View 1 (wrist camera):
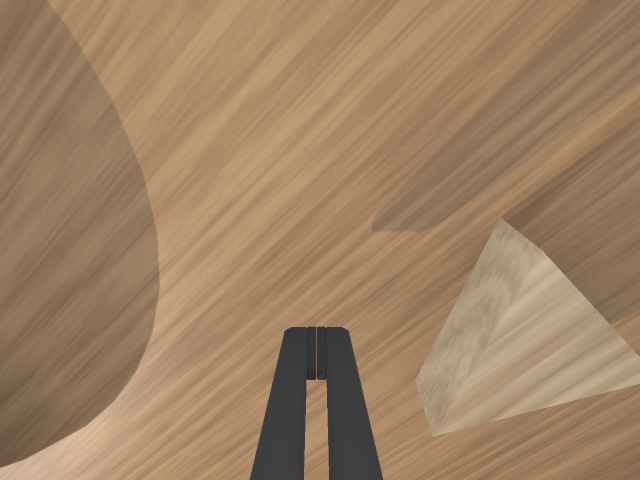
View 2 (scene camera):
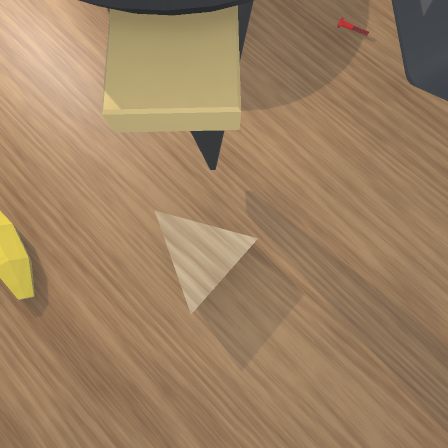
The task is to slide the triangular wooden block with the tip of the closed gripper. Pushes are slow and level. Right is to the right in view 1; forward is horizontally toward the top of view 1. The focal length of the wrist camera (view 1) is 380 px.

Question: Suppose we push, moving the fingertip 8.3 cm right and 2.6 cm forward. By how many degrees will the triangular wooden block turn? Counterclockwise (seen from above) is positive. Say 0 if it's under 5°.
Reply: -39
